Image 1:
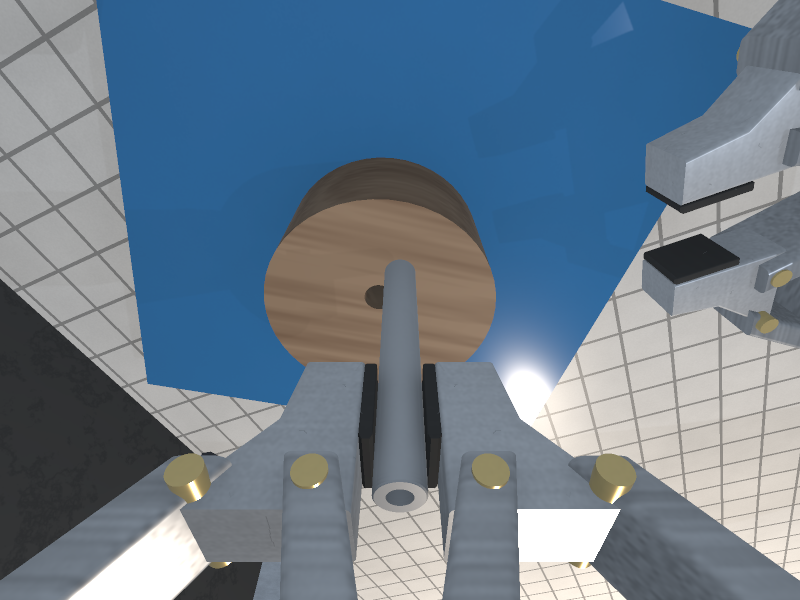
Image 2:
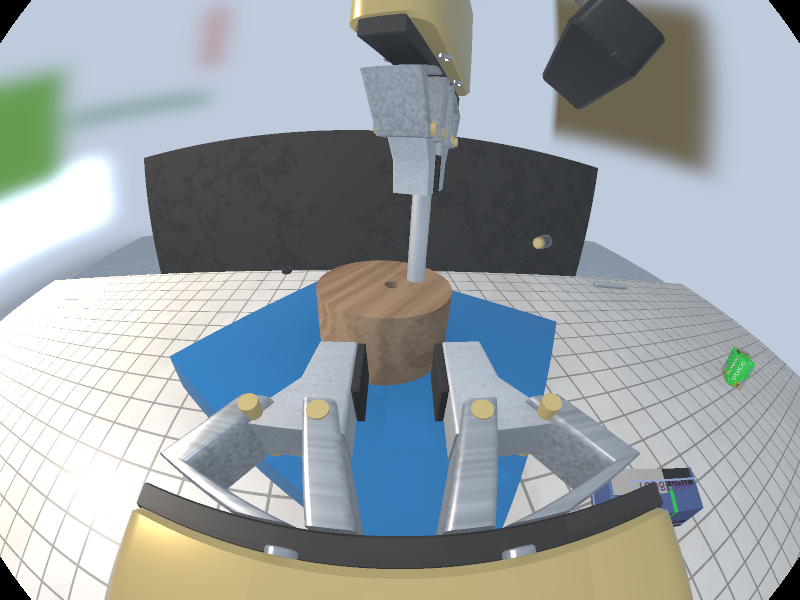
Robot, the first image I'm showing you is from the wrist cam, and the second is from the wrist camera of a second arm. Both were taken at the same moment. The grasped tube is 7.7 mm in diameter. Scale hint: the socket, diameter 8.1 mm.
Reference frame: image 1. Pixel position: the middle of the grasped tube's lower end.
x=400, y=273
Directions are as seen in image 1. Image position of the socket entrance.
x=378, y=297
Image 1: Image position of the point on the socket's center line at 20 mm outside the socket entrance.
x=375, y=342
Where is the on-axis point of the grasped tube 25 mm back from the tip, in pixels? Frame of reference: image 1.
x=400, y=335
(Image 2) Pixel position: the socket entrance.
x=392, y=284
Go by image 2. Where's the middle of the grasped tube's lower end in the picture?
x=415, y=279
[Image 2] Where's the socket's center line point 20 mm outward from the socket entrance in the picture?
x=394, y=245
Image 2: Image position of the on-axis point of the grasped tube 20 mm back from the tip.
x=418, y=235
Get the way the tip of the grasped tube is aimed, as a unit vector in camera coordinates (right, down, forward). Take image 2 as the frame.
[-0.05, 0.89, 0.46]
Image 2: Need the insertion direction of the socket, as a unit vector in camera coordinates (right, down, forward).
[-0.05, 0.89, 0.46]
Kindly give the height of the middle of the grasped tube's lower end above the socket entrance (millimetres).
7.5
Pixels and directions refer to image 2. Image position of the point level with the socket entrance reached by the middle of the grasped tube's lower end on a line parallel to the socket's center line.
x=414, y=294
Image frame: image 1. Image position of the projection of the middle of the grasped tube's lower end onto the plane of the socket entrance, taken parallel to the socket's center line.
x=400, y=258
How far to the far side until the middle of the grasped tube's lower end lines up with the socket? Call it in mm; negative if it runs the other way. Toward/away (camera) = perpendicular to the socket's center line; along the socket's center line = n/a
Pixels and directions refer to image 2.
+9.0
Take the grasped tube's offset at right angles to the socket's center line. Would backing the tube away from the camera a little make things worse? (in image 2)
No
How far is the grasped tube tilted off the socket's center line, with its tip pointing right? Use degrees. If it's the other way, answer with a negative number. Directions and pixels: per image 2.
0
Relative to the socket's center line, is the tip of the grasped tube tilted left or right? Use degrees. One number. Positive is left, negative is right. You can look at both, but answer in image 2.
0
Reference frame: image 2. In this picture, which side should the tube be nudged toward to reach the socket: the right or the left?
It should be nudged toward the left.
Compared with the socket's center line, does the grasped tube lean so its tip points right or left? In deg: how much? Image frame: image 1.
0°
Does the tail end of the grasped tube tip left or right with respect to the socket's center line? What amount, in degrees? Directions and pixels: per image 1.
0°
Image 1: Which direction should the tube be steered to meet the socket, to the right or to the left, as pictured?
It should be steered to the left.
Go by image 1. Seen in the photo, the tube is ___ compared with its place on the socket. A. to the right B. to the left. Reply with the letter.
A
